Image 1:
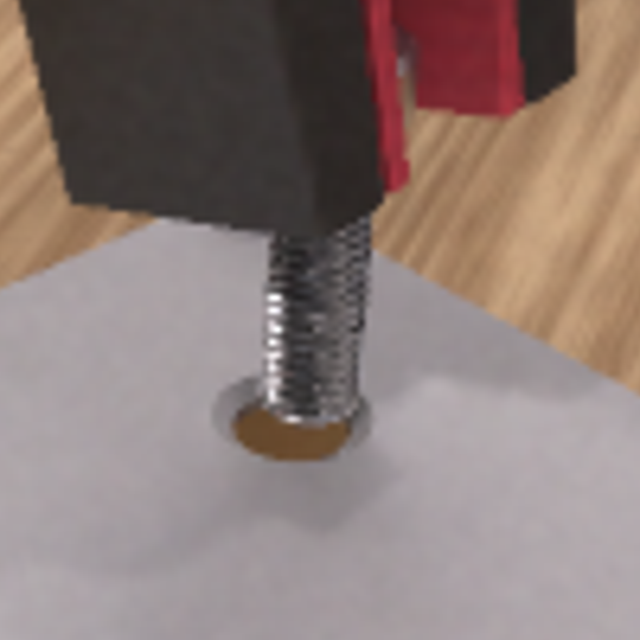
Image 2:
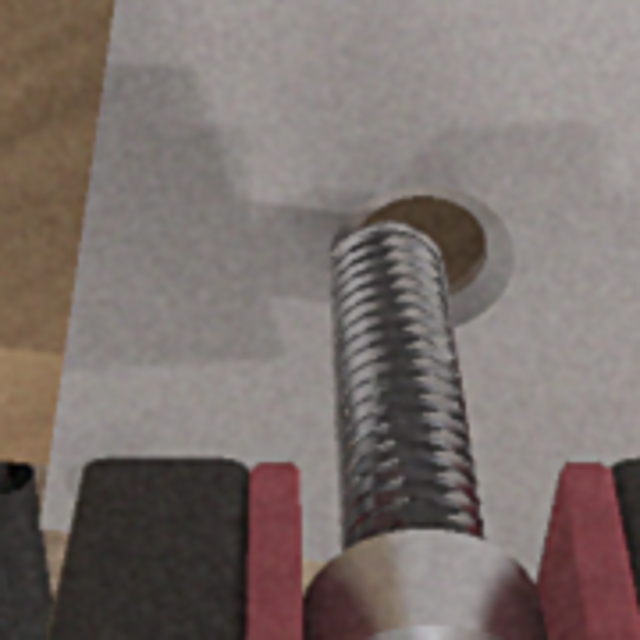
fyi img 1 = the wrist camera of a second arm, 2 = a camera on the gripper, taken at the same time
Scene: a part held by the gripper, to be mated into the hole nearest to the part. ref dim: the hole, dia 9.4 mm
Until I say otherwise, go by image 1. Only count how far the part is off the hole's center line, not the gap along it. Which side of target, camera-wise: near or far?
Far.
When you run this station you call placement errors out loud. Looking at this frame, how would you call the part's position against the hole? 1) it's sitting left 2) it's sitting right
2
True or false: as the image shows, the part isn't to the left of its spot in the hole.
True
